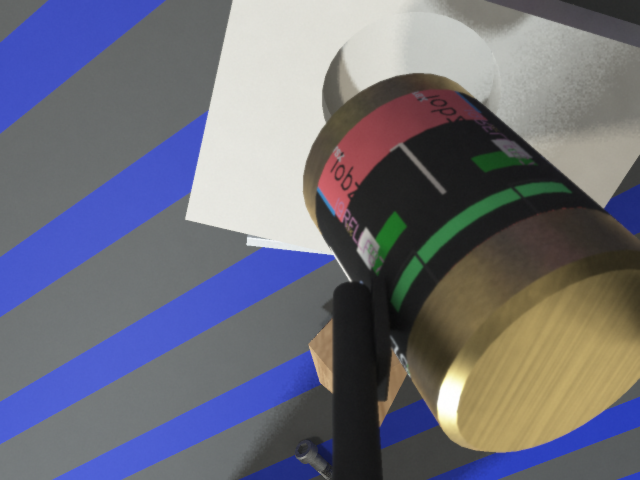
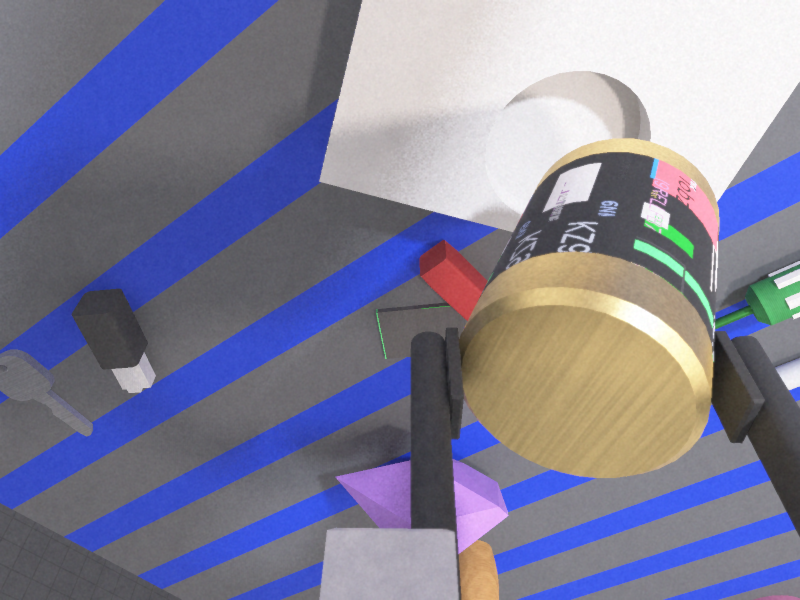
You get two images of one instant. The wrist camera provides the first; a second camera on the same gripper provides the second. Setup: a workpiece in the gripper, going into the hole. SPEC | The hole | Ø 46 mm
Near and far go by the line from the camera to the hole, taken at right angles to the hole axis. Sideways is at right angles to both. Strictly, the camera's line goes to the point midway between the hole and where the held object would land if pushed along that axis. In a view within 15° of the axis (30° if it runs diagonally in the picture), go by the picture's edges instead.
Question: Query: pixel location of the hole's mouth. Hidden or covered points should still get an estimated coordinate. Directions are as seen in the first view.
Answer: (410, 99)
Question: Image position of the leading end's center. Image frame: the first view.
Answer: (392, 161)
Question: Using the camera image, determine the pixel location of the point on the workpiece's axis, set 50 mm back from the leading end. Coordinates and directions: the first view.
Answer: (518, 310)
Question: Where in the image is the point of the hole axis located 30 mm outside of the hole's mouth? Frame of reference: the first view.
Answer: (422, 161)
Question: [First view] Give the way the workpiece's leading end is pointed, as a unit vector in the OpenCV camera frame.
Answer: [-0.36, -0.59, 0.72]
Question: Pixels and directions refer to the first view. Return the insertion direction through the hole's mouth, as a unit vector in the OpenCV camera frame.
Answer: [0.01, -0.63, 0.78]
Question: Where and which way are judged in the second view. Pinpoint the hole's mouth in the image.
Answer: (566, 152)
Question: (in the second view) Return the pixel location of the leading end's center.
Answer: (620, 220)
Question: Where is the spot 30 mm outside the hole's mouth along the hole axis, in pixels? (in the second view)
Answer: (589, 207)
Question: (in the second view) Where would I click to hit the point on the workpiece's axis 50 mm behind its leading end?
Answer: (584, 347)
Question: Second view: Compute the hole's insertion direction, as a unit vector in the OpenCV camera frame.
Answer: [0.01, -0.63, 0.78]
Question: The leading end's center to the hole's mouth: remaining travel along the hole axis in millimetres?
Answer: 33 mm
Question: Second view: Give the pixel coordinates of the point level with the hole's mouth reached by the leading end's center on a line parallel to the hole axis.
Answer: (591, 158)
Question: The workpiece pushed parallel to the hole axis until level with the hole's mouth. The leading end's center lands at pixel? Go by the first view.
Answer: (383, 92)
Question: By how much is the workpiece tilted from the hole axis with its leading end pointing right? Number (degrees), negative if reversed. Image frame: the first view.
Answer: -21
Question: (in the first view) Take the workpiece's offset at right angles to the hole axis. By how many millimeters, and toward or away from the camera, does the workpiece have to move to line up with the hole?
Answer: 3 mm away from the camera.
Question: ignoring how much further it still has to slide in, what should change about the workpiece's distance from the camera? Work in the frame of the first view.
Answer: make it farther
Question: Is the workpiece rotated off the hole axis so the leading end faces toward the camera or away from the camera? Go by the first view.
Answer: toward
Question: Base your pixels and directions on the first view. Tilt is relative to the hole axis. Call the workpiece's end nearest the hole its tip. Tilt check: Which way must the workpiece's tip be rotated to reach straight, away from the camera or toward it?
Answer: The tip must be rotated 5° away from the camera.
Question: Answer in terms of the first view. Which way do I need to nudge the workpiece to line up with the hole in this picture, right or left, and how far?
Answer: Right, 7 mm
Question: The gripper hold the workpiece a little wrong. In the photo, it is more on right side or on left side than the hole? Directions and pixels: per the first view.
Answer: Left side
